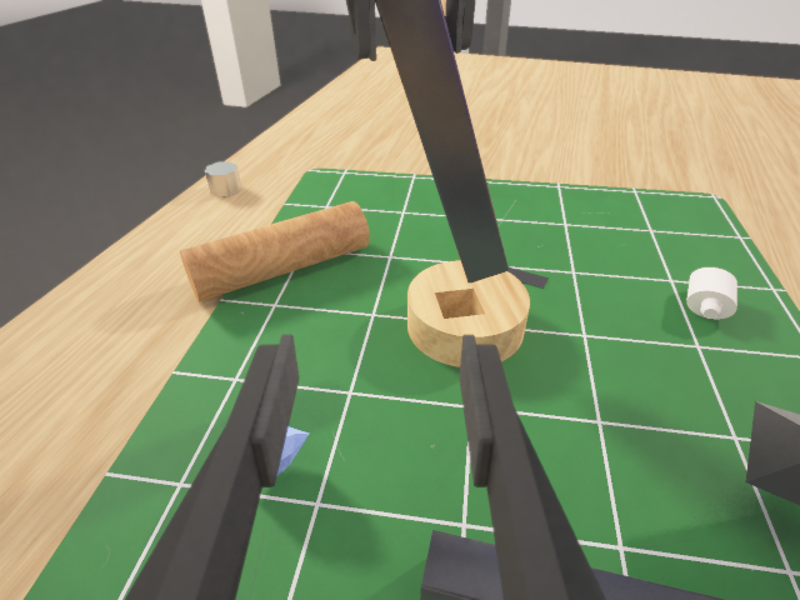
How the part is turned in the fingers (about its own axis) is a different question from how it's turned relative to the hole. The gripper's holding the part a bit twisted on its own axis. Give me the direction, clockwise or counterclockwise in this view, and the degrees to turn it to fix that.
Counterclockwise, 12°
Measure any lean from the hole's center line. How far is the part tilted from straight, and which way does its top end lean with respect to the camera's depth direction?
7 degrees, top end toward the camera
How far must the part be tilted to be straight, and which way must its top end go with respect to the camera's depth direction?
7 degrees, top end away from the camera
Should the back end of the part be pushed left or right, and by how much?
Right, 17°
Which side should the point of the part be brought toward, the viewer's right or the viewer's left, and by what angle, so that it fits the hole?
The viewer's left, 17°
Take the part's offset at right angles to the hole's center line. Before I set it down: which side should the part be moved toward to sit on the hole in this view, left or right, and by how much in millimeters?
Left, 10.3 millimeters
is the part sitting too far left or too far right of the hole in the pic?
too far right
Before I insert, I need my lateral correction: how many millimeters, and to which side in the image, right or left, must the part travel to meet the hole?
10.3 mm, left
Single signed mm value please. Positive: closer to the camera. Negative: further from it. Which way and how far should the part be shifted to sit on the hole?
-2.5
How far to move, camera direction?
2.5 mm away from the camera.
